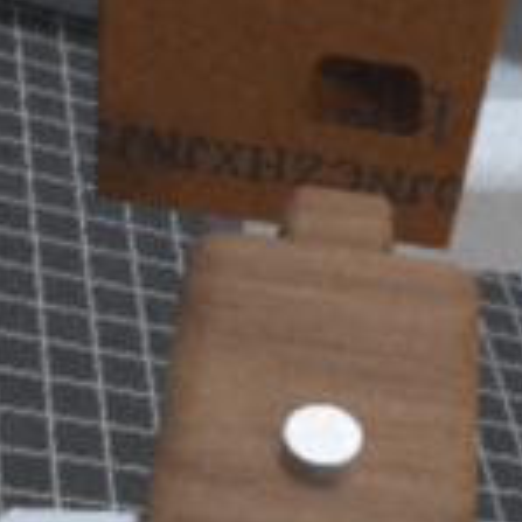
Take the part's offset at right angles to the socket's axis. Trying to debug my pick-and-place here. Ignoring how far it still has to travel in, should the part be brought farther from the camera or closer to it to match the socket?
Closer
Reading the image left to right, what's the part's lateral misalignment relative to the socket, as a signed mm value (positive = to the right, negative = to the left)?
-1 mm
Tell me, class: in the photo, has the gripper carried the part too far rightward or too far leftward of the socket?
It has carried it too far leftward.
